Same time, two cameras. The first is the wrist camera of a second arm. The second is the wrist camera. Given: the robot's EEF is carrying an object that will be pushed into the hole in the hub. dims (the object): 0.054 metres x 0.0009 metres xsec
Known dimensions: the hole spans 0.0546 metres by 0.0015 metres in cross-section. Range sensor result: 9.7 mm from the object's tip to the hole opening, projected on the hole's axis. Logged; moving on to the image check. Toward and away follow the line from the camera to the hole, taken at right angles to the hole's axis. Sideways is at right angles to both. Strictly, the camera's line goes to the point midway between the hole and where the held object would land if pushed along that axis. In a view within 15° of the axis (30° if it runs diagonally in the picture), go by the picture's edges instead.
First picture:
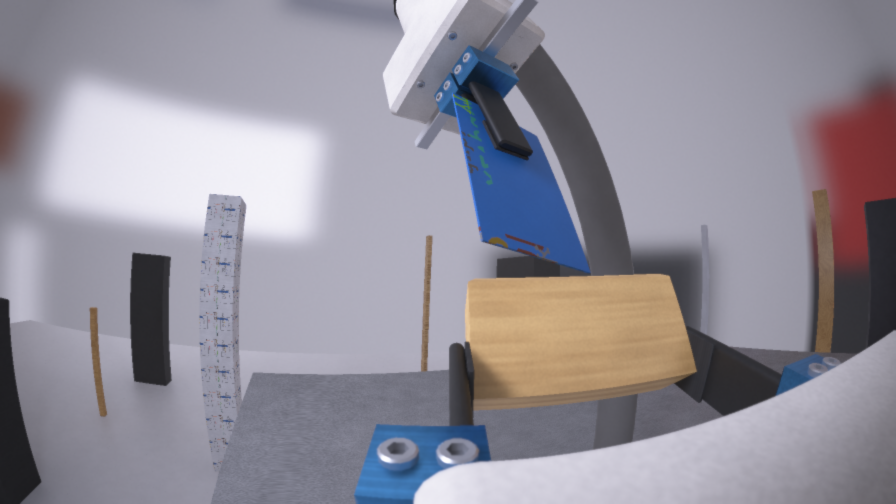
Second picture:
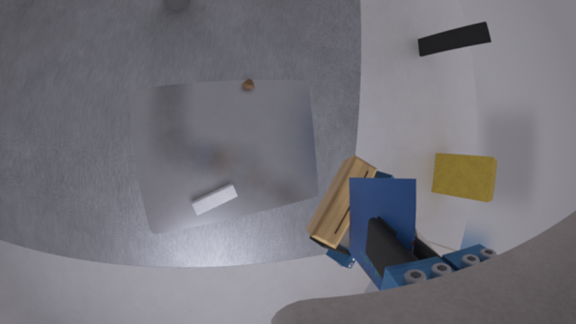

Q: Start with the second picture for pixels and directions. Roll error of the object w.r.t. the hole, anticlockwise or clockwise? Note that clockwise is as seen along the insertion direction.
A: Anticlockwise
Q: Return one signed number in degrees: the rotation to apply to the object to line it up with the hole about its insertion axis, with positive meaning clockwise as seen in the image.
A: 31
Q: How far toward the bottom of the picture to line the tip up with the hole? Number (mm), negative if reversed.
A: -10
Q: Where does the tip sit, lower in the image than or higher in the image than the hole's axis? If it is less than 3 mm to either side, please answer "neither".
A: Lower
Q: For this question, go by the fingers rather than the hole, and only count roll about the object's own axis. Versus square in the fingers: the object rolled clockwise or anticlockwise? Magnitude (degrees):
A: 0°
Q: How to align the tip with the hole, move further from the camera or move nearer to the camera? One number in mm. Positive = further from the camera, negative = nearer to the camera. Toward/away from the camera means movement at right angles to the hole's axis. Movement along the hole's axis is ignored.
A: +3
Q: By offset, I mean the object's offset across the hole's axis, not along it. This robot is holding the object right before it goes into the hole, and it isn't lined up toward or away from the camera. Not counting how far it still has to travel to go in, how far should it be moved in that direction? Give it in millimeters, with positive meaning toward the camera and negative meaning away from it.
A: -3 mm
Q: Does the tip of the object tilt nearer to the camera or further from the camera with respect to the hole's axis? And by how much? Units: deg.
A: Further, 1°
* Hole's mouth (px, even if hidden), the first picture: (577, 283)
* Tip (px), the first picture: (544, 259)
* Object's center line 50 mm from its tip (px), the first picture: (514, 161)
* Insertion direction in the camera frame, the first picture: [0.01, 0.83, -0.56]
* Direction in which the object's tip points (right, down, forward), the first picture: [0.09, 0.83, -0.55]
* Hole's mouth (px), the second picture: (352, 201)
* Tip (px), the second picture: (349, 215)
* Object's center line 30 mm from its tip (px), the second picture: (363, 224)
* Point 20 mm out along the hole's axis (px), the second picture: (361, 202)
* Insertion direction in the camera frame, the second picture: [-0.03, 0.14, 0.99]
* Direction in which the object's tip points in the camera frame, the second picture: [0.01, 0.06, 1.00]
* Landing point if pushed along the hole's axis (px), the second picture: (346, 214)
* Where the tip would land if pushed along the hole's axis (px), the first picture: (548, 284)
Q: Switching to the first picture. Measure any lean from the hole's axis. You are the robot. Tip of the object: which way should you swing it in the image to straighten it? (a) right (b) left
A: b
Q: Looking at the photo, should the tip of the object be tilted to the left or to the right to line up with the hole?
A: To the left.
